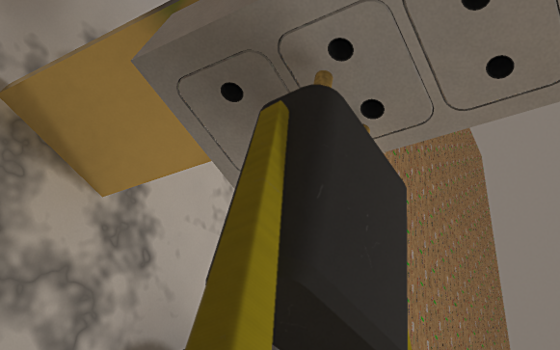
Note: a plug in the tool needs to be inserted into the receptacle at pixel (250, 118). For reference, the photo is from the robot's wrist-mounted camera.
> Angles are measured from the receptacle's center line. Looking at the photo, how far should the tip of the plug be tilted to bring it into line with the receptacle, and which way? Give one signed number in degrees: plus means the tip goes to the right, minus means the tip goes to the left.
3.6°
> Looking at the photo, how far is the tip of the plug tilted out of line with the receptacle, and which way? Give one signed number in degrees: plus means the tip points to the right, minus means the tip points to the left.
-3.6°
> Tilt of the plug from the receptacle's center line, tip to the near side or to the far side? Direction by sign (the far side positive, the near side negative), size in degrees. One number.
-3.0
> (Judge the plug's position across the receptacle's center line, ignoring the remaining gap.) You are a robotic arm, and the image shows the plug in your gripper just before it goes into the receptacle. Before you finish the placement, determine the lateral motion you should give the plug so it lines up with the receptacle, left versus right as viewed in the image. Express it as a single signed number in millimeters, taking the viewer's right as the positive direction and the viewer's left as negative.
-22 mm
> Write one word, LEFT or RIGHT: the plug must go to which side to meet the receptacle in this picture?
LEFT
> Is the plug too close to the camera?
Yes.
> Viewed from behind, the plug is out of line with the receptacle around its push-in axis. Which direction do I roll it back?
Clockwise
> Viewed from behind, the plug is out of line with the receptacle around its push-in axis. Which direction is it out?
Counterclockwise
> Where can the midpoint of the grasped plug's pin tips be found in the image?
[343, 103]
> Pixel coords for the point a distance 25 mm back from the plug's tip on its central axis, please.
[334, 174]
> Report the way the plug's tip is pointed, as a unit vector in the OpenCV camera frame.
[0.11, -0.70, 0.70]
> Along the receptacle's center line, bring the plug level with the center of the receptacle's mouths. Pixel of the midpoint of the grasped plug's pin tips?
[345, 94]
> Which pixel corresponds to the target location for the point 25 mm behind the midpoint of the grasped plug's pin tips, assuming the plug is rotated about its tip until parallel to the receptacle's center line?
[329, 168]
